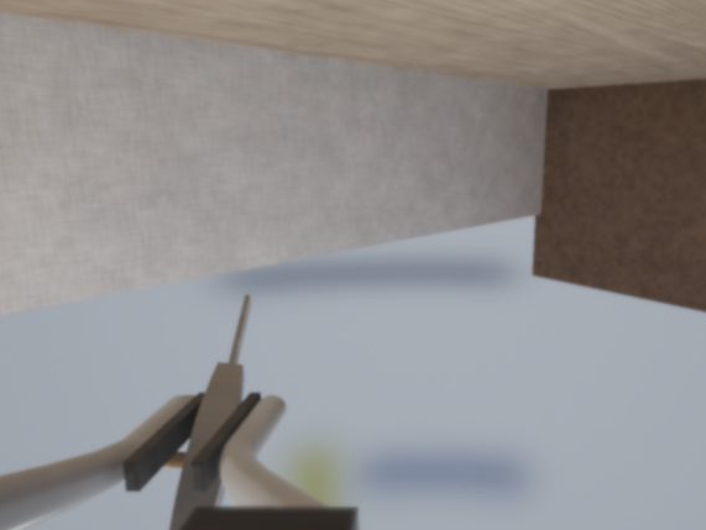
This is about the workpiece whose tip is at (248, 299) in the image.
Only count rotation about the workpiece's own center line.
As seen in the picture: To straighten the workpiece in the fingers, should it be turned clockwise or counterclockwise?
counterclockwise
